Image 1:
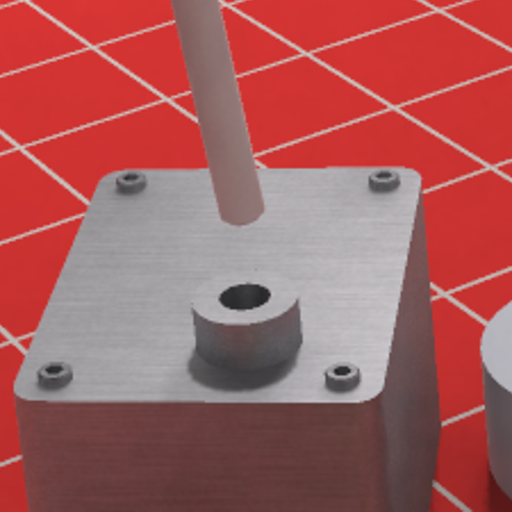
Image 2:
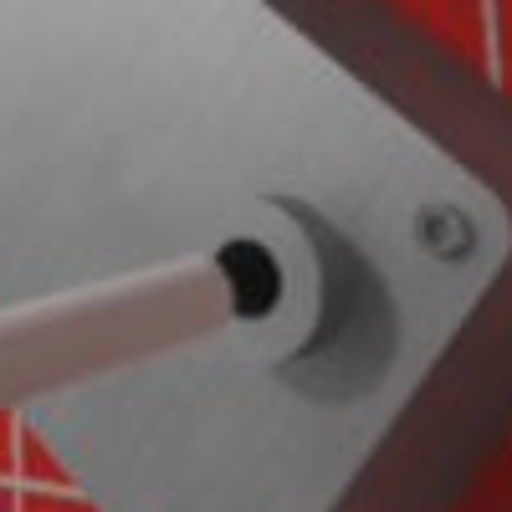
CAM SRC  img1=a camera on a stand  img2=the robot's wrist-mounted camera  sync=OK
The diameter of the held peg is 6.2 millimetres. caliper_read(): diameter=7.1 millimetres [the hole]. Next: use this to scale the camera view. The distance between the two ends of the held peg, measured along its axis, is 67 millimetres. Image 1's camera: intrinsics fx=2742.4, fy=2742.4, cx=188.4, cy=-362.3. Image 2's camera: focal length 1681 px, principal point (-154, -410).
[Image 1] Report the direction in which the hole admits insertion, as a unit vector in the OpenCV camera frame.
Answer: [0.10, 0.96, 0.27]
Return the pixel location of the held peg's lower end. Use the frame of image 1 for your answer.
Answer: (243, 217)
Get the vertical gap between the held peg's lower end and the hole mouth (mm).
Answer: 13.3
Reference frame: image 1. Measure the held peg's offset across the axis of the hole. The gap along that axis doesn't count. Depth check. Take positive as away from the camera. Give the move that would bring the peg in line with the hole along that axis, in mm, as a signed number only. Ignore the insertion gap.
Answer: +2.7
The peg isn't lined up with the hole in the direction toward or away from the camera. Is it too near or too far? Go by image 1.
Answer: Too near
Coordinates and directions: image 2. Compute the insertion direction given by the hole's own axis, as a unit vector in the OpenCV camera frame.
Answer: [0.63, 0.25, 0.74]
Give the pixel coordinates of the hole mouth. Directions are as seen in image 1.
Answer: (244, 296)
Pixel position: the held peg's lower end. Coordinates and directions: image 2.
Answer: (206, 293)
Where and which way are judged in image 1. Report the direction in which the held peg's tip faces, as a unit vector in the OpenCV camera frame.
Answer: [0.21, 0.94, 0.27]
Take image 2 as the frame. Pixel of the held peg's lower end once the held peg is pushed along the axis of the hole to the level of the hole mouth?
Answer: (274, 285)
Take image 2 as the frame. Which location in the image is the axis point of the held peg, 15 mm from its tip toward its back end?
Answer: (109, 324)
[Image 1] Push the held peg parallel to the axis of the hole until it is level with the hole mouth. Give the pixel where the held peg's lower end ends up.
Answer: (252, 306)
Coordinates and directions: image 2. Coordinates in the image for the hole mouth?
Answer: (246, 278)
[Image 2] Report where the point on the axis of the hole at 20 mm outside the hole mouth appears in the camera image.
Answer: (137, 290)
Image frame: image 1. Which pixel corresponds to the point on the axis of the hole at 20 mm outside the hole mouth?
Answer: (231, 163)
